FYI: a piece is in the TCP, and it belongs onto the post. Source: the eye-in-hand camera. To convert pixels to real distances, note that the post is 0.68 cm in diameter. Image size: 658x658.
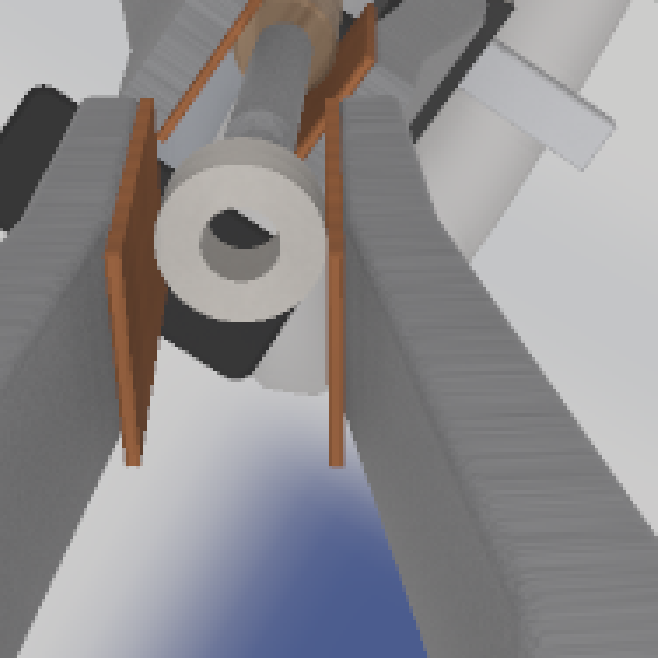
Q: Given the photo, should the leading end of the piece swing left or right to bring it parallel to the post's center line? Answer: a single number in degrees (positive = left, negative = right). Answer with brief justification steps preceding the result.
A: Leading end at (244, 213)
10 mm back along its center line: (239, 254)
If it were straight, that would be at (234, 252)
The difference has a component of 5.1 px right
At about 11.33 px/mm, that's 5.1 / 11.33 = 0.5 mm
Its rear end leans asin(0.5 / 10) = 3° that way, so its leading end points left
Answer: -3
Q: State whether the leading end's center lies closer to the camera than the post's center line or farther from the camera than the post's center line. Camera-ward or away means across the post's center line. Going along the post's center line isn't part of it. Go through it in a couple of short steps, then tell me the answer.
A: Leading end at (244, 213), post at (258, 148)
Gap along the axis ≈ 0.5 mm
Pushed straight on, it lands at (244, 211)
Its miss has a component of 64.3 px farther from the camera
Scale that way ≈ 9.96 px/mm
Offset = 64.3 / 9.96 = 6.5 mm
Answer: farther
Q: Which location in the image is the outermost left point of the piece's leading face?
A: (164, 193)
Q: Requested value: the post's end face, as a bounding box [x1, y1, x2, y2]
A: [236, 127, 280, 169]
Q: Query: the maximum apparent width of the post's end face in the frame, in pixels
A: 44 px
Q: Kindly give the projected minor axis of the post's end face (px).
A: 42 px
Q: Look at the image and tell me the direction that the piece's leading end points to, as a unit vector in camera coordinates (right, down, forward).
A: [-0.01, -0.20, 0.98]
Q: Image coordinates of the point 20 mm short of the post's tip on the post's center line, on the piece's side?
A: (238, 223)
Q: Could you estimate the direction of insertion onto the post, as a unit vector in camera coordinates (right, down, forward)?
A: [0.03, -0.17, 0.98]
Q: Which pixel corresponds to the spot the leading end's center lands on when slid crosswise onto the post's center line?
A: (257, 150)
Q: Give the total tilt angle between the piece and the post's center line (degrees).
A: 3°
